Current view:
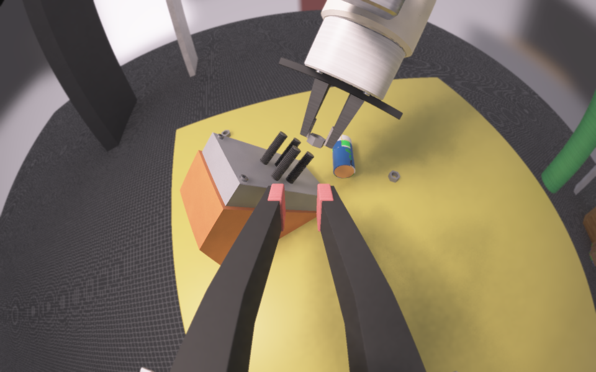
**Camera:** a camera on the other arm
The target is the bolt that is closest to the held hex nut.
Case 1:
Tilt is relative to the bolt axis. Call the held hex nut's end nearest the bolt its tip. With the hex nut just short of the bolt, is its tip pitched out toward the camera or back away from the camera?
Back away from the camera

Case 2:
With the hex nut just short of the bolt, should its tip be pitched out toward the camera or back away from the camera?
Out toward the camera

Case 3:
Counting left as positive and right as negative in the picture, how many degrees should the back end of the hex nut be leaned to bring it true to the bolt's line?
-13°

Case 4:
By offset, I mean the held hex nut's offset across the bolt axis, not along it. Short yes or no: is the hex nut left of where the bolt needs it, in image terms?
Yes

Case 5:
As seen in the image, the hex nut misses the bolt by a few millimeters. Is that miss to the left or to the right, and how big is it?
To the left, 2.6 mm
